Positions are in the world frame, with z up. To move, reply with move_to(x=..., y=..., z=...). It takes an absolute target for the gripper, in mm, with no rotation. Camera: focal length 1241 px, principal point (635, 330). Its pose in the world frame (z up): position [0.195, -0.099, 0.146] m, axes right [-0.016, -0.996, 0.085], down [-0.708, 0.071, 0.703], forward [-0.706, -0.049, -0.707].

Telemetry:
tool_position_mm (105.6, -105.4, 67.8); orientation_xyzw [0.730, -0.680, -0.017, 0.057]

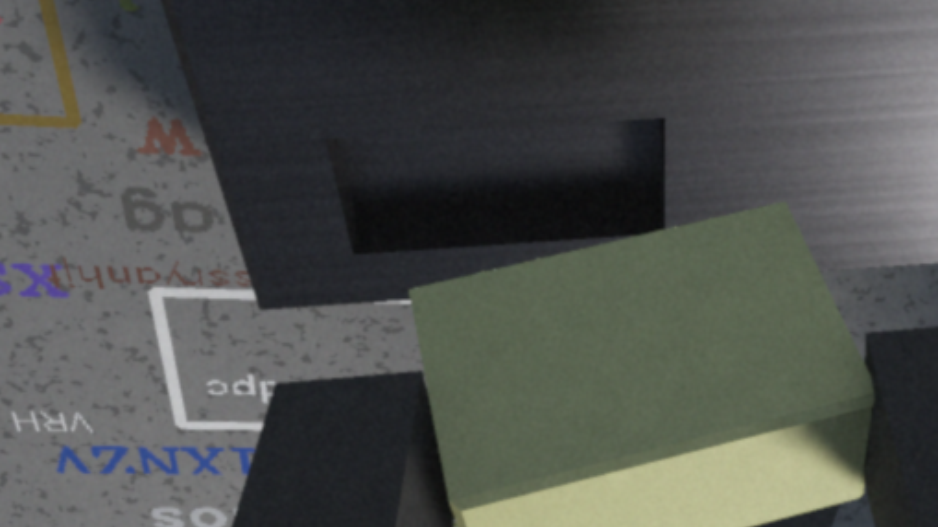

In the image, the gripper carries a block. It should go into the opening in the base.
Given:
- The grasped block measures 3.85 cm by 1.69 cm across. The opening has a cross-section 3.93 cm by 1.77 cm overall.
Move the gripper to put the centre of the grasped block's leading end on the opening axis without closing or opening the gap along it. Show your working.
Now at (105.6, -105.4, 67.8)
Move by (-4.6, 10.8, 0.0)
x: 105.6 - 4.6 = 101.0
y: -105.4 + 10.8 = -94.6
z: 67.8 + 0.0 = 67.8
So: move_to(x=101.0, y=-94.6, z=67.8)
